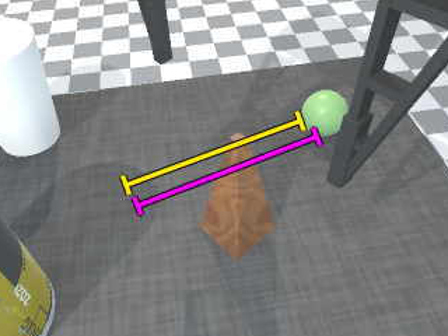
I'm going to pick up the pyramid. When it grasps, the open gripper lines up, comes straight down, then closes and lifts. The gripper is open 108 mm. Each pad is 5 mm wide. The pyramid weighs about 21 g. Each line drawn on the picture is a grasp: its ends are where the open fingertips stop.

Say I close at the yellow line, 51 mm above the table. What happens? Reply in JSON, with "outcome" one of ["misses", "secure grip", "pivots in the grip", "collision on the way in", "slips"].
{"outcome": "misses"}
